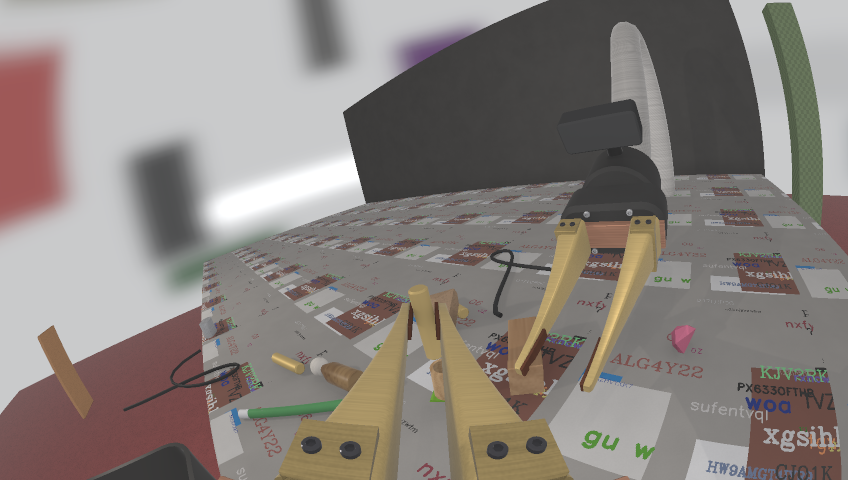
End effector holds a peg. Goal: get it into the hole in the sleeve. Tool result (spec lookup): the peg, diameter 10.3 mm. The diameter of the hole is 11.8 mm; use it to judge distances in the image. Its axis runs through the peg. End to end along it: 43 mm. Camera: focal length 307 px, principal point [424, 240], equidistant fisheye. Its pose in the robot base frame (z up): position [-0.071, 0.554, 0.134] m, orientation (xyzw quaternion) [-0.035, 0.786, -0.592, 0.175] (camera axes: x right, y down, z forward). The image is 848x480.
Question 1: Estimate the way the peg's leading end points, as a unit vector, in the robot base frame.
[0.01, -0.02, -1.00]

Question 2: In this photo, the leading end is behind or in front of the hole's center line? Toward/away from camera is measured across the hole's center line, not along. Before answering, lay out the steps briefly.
Leading end at [435, 355], hole at [442, 366]
Gap along the axis ≈ 11.3 mm
Pushed straight in, it lands at [438, 370]
Its miss has a component of 2.9 px toward the viewer
Scale that way ≈ 1.06 px/mm
Offset = 2.9 / 1.06 = 2.7 mm
Final answer: in front

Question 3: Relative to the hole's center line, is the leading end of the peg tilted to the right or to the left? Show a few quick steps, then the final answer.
Leading end at [435, 355]
30 mm back along its center line: [423, 310]
If it were straight, that would be at [427, 309]
The difference has a component of 4.7 px to the left
At about 1.94 px/mm, that's 4.7 / 1.94 = 2.4 mm
Its rear end leans asin(2.4 / 30) = 5° that way, so its leading end points to the right
Final answer: right

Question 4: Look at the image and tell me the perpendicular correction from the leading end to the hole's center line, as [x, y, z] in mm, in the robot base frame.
[-2.0, -3.6, -0.2]

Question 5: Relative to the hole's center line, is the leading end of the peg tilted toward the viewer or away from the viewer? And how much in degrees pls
1 degree toward

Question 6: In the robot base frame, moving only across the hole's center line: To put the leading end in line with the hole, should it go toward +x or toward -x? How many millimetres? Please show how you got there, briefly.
Move to the right ≈ 3.1 mm, along [-0.94, -0.32, -0.08]
Move away from the viewer ≈ 2.8 mm, along [0.32, -0.95, 0.03]
x: 3.1 × -0.94 + 2.8 × 0.32 = -2.0 mm
Final answer: 2.0 mm -x

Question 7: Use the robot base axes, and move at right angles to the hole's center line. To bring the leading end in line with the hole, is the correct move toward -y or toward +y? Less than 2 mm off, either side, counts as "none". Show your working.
Move to the right ≈ 3.1 mm, along [-0.94, -0.32, -0.08]
Move away from the viewer ≈ 2.8 mm, along [0.32, -0.95, 0.03]
y: 3.1 × -0.32 + 2.8 × -0.95 = -3.7 mm
Final answer: -y

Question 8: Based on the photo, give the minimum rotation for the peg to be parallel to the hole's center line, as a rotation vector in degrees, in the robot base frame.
[1, -5, 0]
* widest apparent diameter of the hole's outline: 20 px
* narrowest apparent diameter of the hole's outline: 12 px
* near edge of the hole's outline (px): [444, 372]
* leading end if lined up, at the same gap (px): [440, 351]
